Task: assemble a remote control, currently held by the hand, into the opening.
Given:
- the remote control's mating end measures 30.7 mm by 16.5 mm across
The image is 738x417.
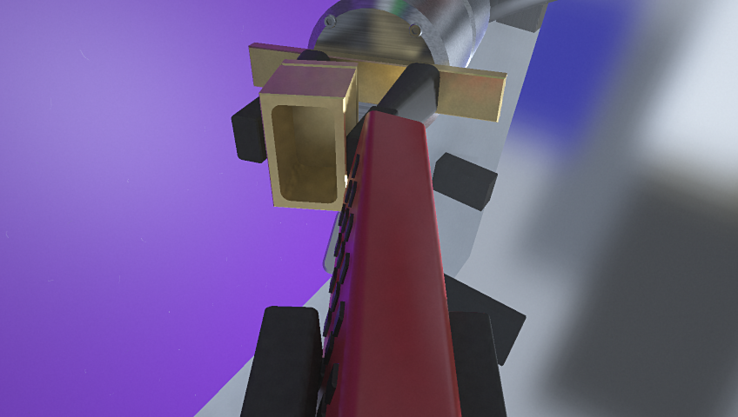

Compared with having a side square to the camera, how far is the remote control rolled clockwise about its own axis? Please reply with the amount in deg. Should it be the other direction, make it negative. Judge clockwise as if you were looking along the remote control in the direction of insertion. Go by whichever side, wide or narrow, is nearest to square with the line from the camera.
14

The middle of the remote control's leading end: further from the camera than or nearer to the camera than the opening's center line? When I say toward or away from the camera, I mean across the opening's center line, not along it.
Nearer

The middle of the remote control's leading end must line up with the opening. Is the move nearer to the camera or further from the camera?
Further

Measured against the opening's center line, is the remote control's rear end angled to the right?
Yes

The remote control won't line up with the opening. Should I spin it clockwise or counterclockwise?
Spin it 14° counterclockwise.

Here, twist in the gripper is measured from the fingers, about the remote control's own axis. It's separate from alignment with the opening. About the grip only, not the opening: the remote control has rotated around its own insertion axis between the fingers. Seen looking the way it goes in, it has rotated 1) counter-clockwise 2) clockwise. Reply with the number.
2

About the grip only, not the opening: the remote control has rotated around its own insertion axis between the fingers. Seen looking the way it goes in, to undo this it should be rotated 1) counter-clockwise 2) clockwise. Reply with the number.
1

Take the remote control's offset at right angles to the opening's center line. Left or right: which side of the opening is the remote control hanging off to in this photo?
right

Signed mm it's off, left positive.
-21.5 mm

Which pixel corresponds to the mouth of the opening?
(305, 157)

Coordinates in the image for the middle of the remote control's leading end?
(382, 164)

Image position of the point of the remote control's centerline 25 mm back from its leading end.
(381, 218)

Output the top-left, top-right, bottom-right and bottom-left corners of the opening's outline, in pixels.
(270, 104), (334, 107), (337, 204), (281, 200)

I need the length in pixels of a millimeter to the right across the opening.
3.5

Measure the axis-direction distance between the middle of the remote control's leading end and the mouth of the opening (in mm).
3.1

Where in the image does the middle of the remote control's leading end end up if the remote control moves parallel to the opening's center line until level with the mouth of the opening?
(383, 159)

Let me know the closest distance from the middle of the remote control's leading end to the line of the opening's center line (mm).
22.7
